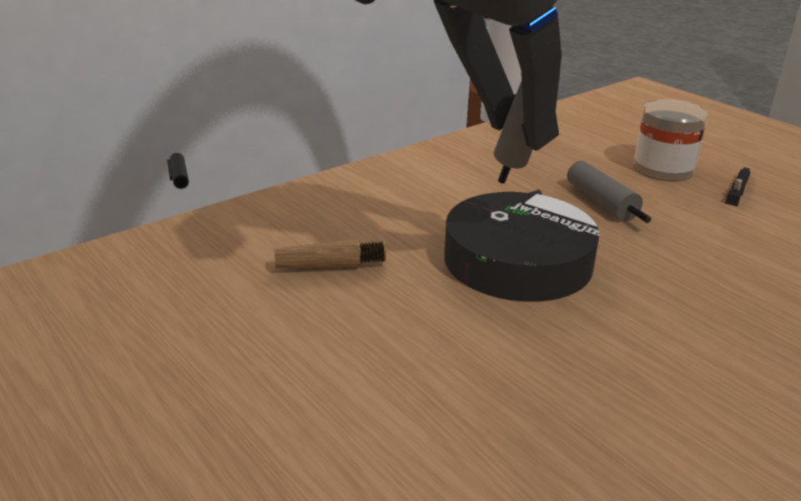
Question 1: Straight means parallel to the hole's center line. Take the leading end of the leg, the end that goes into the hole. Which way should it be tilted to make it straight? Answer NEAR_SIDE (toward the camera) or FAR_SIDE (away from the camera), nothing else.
NEAR_SIDE
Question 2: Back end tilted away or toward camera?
toward
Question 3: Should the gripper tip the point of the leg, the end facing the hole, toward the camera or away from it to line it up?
Toward the camera
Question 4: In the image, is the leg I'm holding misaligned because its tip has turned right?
No
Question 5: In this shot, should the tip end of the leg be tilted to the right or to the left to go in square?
It should be tilted to the right.
